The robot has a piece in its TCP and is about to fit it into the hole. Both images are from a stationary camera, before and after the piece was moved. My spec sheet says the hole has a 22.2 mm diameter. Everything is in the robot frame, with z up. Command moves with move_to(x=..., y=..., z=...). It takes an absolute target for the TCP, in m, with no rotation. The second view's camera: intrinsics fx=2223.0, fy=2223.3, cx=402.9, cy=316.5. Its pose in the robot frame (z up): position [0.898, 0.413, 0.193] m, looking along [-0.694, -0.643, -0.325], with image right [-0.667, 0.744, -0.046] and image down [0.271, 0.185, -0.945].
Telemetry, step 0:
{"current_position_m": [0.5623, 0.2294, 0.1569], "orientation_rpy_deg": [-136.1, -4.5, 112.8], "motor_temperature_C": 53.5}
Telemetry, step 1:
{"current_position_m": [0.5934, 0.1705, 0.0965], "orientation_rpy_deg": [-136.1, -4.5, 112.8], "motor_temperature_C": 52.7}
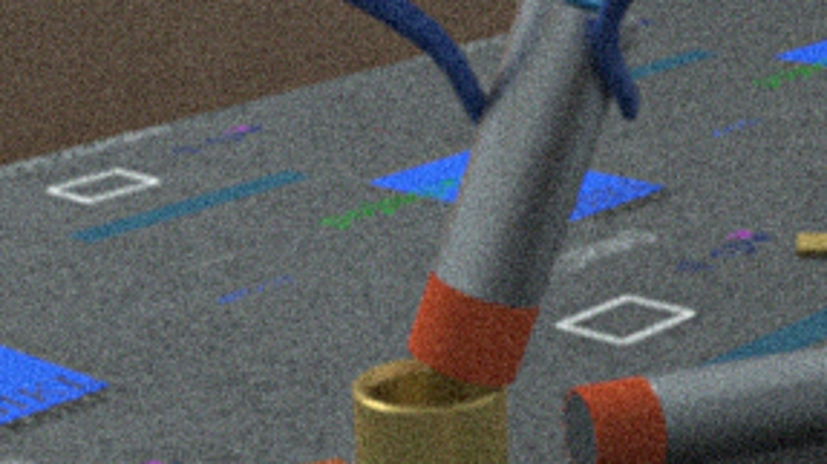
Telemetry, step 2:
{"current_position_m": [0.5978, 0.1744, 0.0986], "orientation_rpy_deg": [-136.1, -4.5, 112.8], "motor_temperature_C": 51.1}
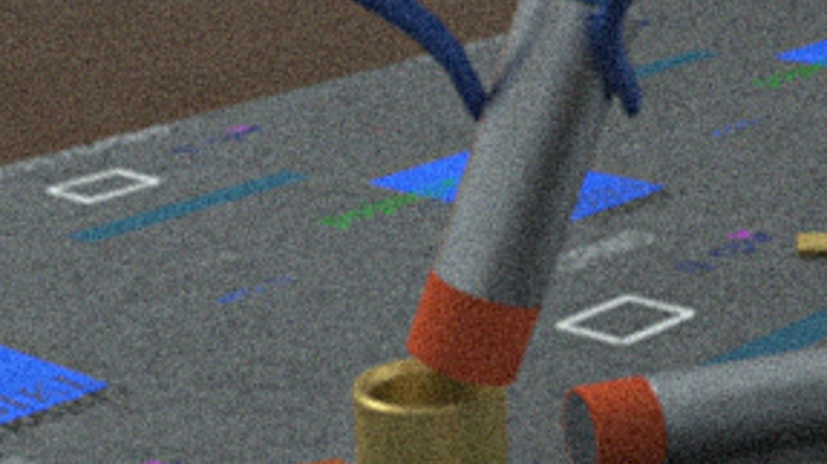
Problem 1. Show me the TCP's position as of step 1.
[0.5934, 0.1705, 0.0965]

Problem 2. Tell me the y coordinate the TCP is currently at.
0.1744 m
